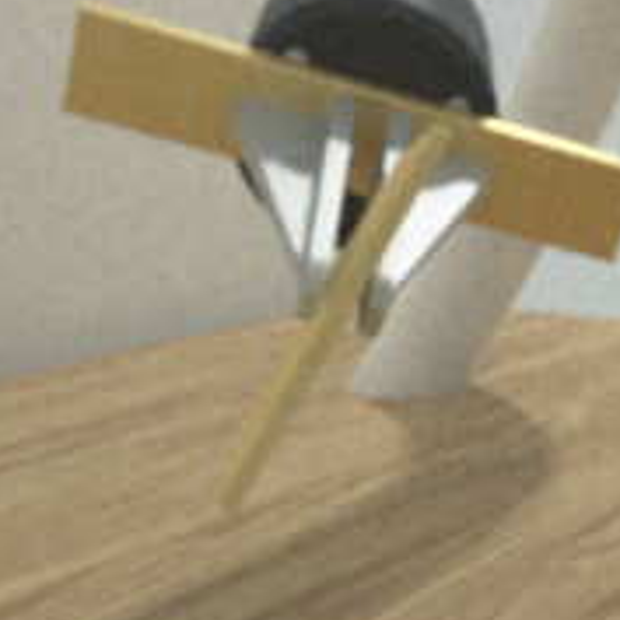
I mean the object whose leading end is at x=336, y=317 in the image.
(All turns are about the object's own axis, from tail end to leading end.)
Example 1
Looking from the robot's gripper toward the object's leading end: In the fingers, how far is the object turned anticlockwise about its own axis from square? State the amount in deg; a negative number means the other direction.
16

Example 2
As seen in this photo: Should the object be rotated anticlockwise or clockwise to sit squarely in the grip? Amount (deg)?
16° anticlockwise

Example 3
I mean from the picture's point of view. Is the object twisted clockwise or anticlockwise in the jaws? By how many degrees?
16° clockwise

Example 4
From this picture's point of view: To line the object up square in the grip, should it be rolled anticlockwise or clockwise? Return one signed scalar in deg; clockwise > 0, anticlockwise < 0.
-16
